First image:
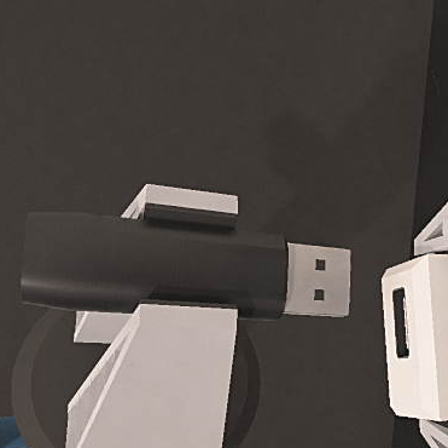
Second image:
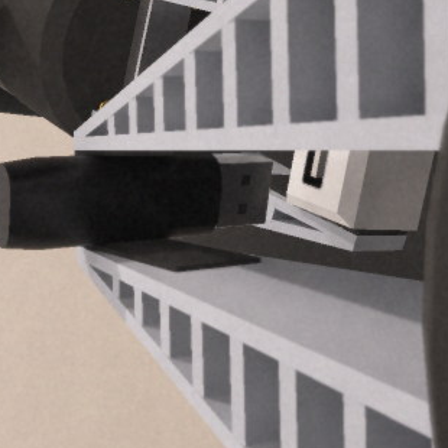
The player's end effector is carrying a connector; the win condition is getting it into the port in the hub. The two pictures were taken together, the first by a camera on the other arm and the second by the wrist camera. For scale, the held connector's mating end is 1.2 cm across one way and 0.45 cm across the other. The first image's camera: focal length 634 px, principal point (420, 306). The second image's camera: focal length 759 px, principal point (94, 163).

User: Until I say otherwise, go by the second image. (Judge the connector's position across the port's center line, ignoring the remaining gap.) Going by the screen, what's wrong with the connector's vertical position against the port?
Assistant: It's low

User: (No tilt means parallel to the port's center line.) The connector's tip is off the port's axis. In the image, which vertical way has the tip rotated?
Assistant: Up

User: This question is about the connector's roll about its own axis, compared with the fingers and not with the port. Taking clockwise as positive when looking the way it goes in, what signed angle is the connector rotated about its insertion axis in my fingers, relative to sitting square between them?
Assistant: 14°

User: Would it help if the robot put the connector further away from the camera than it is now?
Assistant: No

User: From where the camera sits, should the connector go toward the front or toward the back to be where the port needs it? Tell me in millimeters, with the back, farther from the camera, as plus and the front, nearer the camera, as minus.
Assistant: -2 mm

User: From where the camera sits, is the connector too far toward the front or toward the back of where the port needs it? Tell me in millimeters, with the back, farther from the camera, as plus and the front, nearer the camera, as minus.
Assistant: +2 mm
